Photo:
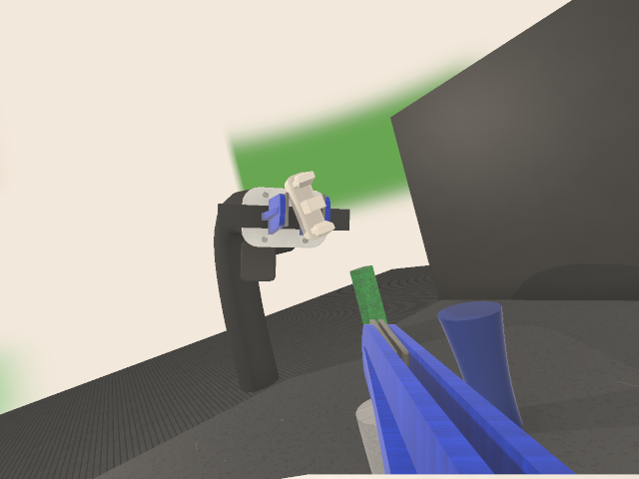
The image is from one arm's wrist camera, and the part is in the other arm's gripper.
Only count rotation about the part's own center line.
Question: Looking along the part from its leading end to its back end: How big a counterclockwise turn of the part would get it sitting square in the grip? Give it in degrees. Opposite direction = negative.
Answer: -23

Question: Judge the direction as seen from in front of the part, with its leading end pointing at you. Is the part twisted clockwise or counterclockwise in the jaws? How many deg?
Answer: counterclockwise, 23°
